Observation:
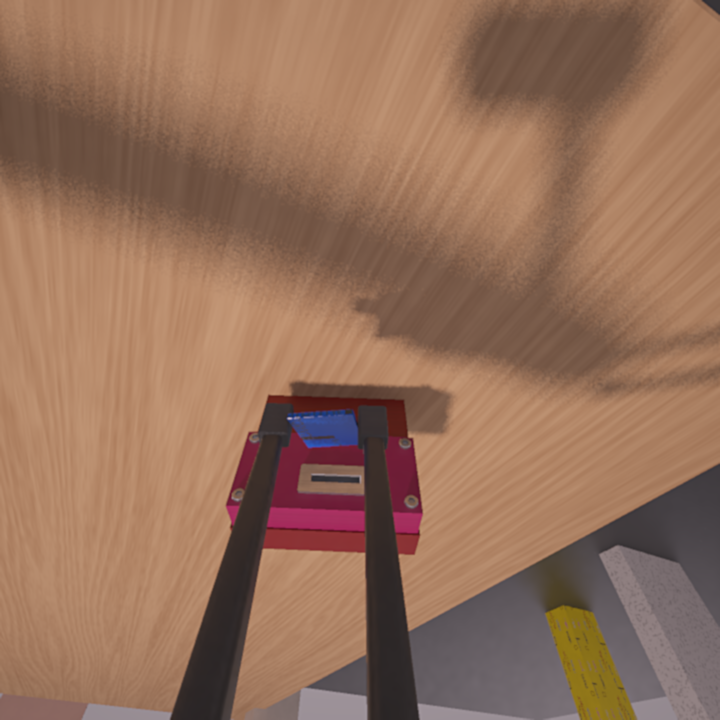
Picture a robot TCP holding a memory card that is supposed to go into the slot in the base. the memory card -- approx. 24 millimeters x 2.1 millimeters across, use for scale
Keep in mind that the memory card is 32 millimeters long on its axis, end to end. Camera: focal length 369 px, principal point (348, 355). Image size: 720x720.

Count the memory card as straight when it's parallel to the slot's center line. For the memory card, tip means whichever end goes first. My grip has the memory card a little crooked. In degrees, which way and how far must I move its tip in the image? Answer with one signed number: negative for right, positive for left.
10°
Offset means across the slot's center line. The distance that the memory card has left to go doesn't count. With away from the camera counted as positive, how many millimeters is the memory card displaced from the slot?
-10.9 mm
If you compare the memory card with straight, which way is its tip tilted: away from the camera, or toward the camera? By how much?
Away from the camera, 19 degrees
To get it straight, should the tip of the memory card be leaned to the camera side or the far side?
Lean it 19° to the camera side.
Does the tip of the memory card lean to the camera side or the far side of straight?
It leans to the far side, by 19°.
